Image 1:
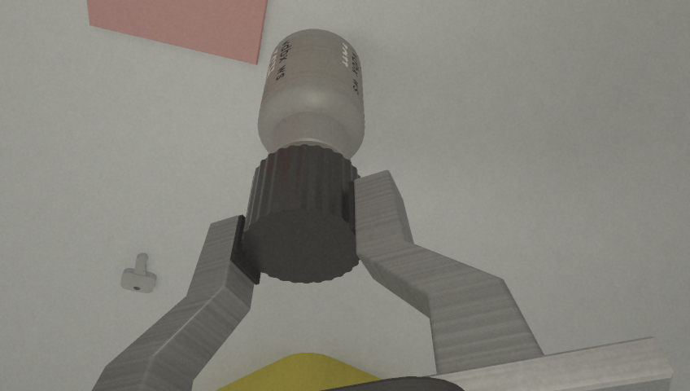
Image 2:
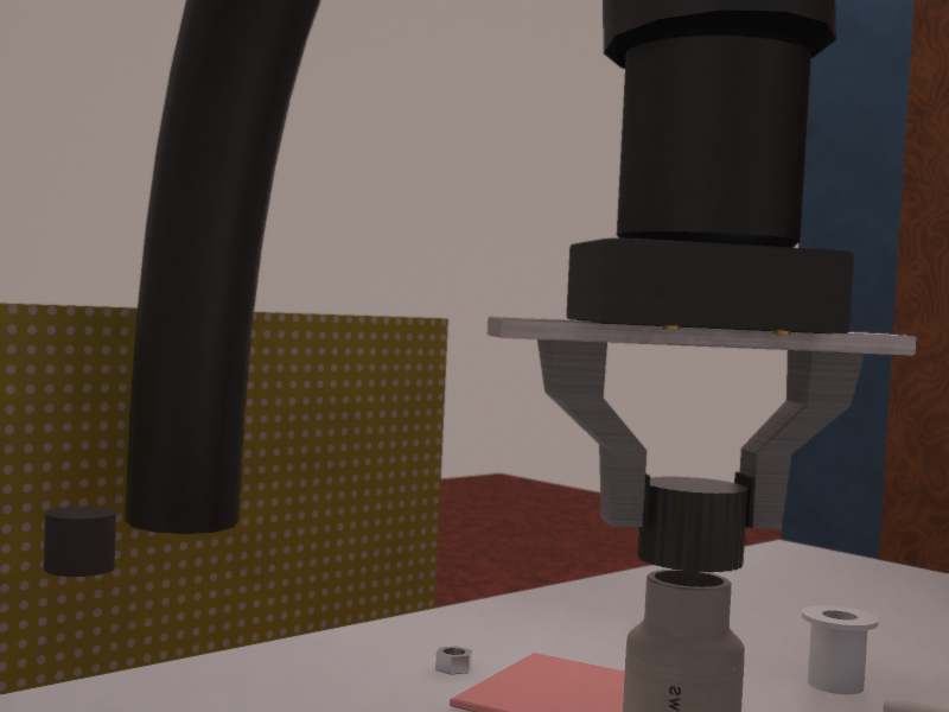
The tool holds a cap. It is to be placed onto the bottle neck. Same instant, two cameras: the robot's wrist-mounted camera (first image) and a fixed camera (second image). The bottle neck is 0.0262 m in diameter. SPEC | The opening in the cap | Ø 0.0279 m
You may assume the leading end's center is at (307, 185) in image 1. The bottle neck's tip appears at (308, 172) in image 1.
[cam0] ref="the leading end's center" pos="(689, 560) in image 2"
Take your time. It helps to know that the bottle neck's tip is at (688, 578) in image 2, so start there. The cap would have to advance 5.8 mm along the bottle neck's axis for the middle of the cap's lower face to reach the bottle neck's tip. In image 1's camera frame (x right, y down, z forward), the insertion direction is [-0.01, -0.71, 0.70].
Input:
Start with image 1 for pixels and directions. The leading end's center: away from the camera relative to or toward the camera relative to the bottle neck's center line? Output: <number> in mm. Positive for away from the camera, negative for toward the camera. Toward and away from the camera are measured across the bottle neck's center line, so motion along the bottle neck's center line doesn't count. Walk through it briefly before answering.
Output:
Image 1: leading end at (307, 185), bottle neck at (308, 172)
Image 2: leading end at (689, 560), bottle neck at (688, 578)
Let g be the gap along the axis, d the offset away from image 1's camera, and s the offset to the right in image 1
s ≈ 0.0 mm
In image 1 it looks 4.1 mm out along the axis: 0.69 g + 0.72 d = 4.1
In image 2 it looks 5.6 mm out along the axis: 0.98 g - 0.22 d - 0.03 s = 5.6
Solving: g = 5.8 mm, d = 0.2 mm
Final answer: 0.2
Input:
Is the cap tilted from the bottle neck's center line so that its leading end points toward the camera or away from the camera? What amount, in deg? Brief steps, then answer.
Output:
If it were straight, the cap would be seen about 45° from end-on
It's seen about 45° from end-on
Its back end leans 45 - 45 = 0°
Final answer: 0°
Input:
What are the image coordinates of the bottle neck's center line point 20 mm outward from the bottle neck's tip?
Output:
(305, 221)
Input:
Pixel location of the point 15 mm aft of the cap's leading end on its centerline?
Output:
(305, 224)
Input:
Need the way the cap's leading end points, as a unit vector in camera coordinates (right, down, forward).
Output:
[-0.02, -0.71, 0.70]
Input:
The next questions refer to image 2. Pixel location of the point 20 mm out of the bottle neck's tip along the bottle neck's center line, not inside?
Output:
(692, 515)
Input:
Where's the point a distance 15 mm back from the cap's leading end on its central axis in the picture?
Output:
(692, 512)
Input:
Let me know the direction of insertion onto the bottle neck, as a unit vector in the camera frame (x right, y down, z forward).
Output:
[-0.05, 1.00, 0.04]
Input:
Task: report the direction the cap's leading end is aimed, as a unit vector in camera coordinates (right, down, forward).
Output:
[-0.05, 1.00, 0.04]
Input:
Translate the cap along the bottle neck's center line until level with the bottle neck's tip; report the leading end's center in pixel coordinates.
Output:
(688, 578)
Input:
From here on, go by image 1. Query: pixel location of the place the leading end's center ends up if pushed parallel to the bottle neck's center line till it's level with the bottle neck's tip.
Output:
(308, 172)
